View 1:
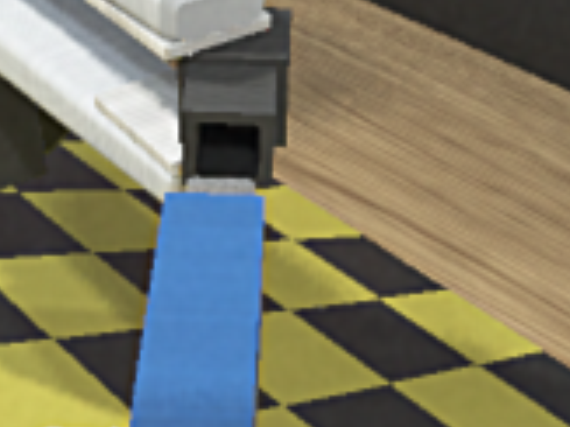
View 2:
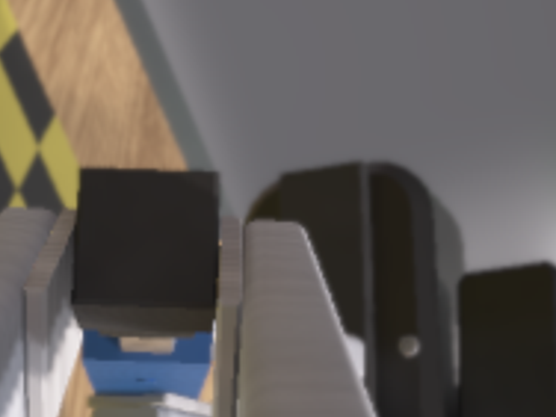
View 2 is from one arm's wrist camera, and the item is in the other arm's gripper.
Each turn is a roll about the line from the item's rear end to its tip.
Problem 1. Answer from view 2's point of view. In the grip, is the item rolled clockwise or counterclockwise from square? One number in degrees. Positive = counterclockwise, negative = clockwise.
0
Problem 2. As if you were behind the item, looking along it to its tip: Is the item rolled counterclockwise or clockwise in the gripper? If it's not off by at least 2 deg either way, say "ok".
ok
